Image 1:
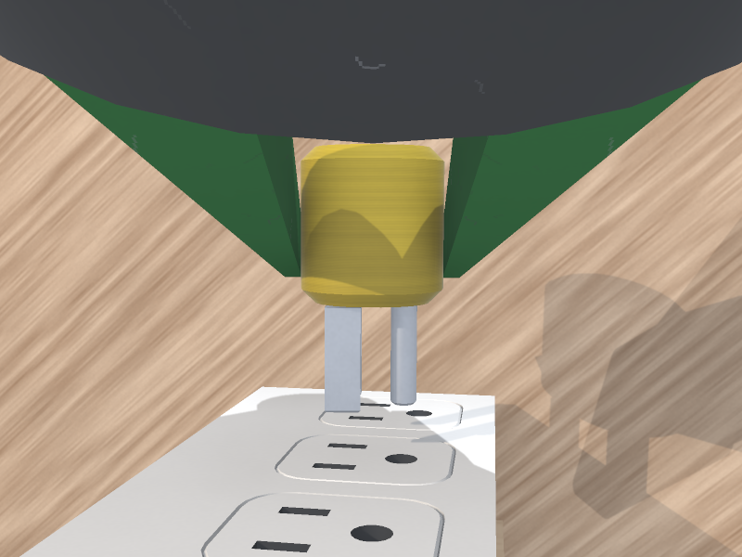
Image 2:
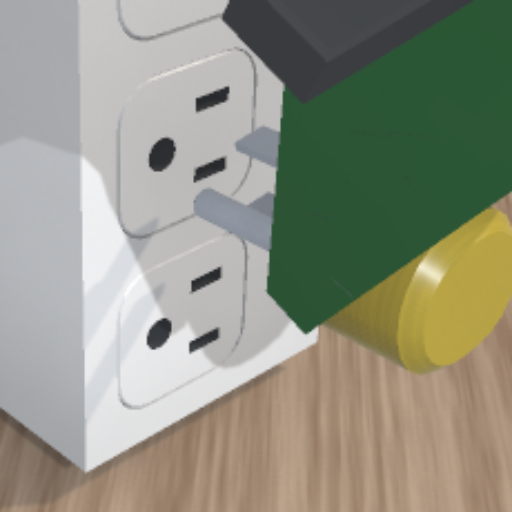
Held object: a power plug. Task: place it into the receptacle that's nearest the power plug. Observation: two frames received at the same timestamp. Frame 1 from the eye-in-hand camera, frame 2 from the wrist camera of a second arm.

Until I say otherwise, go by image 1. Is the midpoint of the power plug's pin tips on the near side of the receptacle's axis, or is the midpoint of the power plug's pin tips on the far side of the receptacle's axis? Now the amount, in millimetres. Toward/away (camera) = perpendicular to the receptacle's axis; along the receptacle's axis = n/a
far side, 3.9 mm
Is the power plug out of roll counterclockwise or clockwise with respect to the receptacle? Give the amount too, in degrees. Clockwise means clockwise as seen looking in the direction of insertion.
counterclockwise, 9°
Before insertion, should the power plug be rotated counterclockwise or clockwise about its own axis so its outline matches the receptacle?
clockwise
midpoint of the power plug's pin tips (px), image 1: (371, 403)
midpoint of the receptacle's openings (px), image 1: (368, 457)
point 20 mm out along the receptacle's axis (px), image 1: (369, 347)
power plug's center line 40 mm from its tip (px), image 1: (372, 185)
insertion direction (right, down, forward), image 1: [-0.01, 1.00, 0.07]
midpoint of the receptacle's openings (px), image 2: (188, 143)
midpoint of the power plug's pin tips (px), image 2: (228, 184)
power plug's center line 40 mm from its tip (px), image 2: (432, 280)
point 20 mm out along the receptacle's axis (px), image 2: (279, 187)
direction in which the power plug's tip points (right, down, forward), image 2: [-0.66, -0.34, 0.67]
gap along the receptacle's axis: 9.0 mm
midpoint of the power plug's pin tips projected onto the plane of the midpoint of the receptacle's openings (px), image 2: (189, 165)
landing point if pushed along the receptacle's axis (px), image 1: (371, 450)
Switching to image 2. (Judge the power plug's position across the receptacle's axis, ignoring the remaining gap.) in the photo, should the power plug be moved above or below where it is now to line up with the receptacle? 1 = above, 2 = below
1
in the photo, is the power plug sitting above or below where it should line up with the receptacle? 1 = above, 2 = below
2
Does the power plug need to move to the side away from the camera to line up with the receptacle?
No
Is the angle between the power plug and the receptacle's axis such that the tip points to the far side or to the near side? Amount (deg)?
far side, 1°
